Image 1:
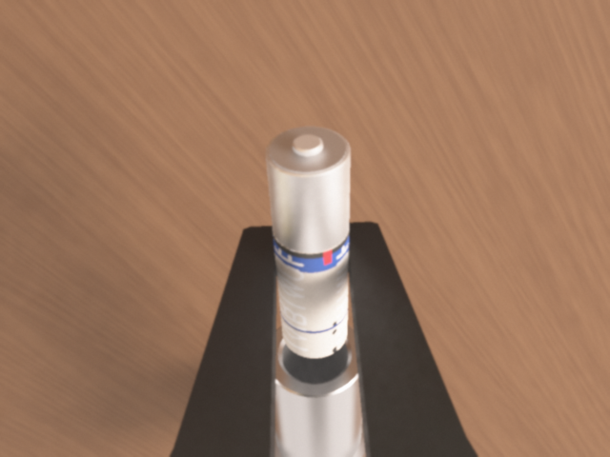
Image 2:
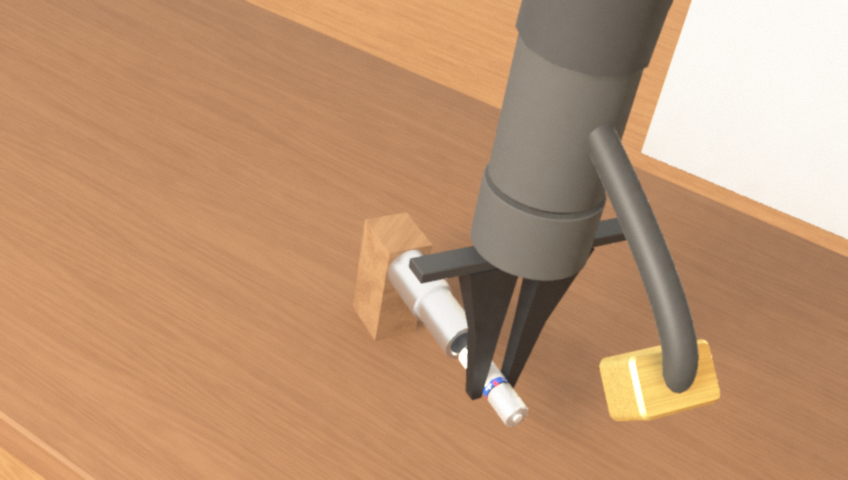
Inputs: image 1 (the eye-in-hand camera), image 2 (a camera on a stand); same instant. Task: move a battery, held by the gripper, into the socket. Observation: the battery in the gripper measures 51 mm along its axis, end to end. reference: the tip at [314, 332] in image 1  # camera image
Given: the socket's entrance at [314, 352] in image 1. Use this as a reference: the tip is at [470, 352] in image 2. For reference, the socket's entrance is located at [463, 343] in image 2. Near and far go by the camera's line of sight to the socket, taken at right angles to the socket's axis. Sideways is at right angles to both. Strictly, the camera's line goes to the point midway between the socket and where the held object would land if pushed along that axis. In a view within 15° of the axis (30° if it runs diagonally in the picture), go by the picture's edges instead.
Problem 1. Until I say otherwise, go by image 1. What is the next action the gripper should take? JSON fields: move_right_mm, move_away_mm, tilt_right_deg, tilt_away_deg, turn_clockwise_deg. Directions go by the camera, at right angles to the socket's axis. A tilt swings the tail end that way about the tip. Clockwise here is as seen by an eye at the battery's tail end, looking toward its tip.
{"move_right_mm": -0.2, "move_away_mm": 0.1, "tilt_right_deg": 0, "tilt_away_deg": 0, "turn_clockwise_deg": 0}
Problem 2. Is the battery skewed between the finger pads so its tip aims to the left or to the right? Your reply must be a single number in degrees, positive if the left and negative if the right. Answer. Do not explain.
0
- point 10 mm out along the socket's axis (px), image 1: [313, 325]
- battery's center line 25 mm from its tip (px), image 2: [492, 384]
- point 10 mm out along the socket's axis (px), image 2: [472, 355]
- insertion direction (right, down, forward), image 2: [-0.45, -0.57, 0.68]
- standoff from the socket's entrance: 7.8 mm
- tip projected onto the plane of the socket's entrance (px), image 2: [463, 343]
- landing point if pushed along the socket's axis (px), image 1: [315, 353]
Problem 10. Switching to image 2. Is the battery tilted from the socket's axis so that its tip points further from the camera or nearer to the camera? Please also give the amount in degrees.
0°
